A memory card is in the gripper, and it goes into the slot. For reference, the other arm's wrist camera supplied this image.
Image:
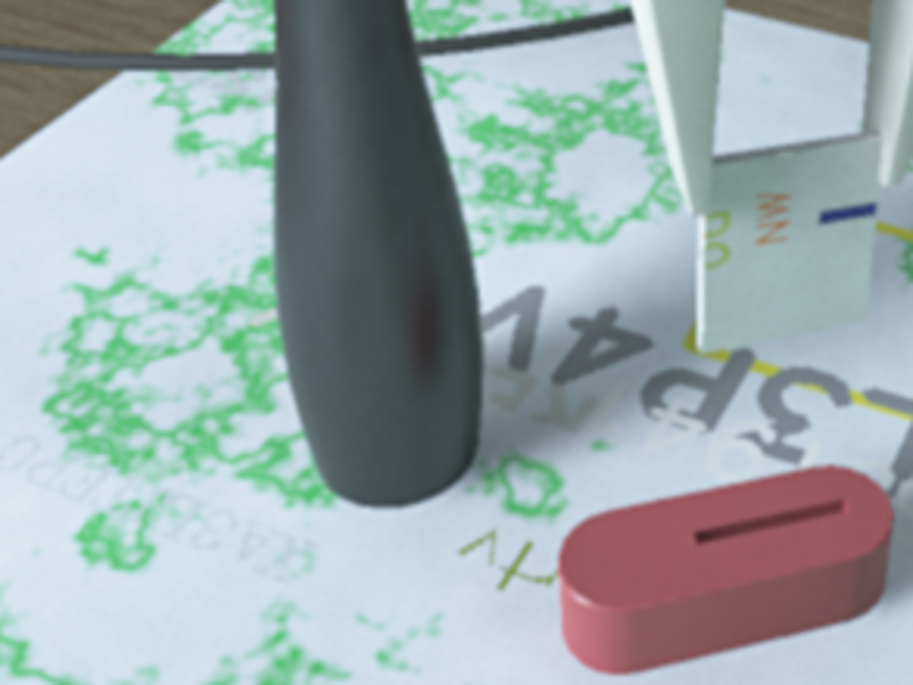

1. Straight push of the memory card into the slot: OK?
Yes. It's lined up and straight, so guide it straight in.
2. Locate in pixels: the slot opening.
[772, 521]
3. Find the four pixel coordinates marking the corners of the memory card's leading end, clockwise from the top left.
[697, 343], [860, 313], [865, 322], [701, 354]
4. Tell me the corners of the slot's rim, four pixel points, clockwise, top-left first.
[692, 531], [844, 498], [850, 510], [697, 544]
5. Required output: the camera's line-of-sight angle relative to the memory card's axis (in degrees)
48 degrees
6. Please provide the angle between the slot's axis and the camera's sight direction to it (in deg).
41 degrees
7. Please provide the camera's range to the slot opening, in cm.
24.9 cm
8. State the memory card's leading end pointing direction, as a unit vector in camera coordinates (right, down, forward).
[-0.03, 0.84, 0.54]
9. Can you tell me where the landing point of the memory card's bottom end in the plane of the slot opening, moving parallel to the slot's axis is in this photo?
[771, 520]
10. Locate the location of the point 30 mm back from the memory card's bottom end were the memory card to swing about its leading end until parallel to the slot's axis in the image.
[792, 159]
